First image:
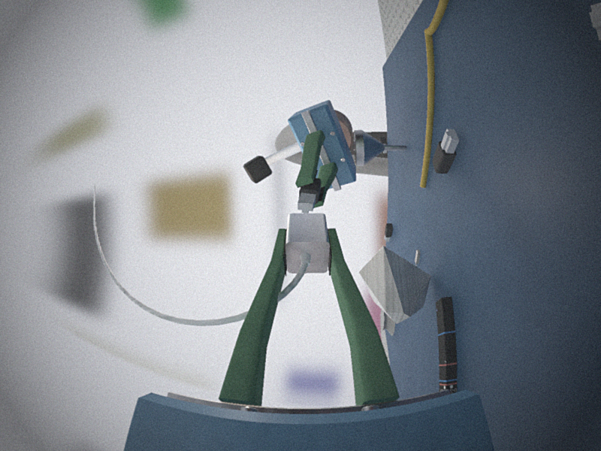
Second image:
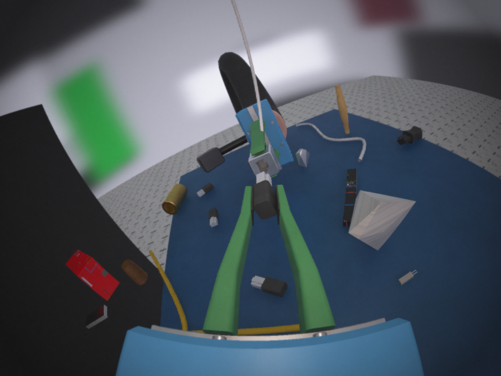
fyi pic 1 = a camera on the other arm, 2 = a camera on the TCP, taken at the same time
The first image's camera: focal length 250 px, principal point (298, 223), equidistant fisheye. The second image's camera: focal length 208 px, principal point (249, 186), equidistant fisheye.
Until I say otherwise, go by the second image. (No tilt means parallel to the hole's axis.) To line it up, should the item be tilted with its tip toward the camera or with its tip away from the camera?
Tilt it 9° with its tip away from the camera.

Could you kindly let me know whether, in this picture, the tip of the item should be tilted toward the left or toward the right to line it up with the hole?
The tip should be tilted toward the right.

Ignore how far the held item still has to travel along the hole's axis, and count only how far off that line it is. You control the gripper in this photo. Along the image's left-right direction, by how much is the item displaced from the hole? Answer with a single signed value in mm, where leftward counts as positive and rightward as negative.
-2.1 mm

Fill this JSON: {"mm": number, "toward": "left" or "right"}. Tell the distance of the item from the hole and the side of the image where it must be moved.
{"mm": 2.1, "toward": "left"}

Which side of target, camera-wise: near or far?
Near.
